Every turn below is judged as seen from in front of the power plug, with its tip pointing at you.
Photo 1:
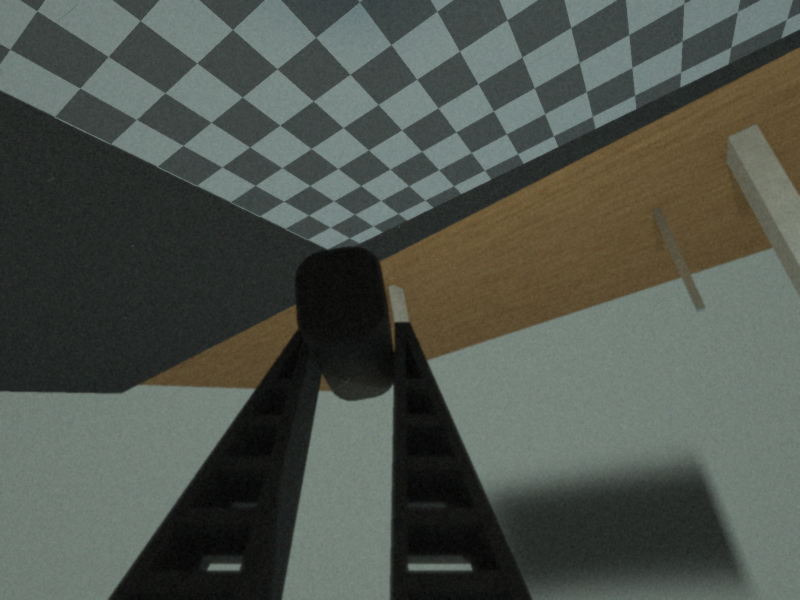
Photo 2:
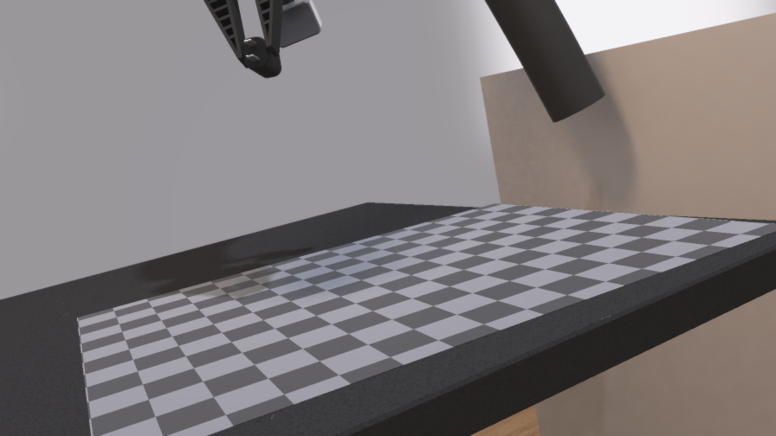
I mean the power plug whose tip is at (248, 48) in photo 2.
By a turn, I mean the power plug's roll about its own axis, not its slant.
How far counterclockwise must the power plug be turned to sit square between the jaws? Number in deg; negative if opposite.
9
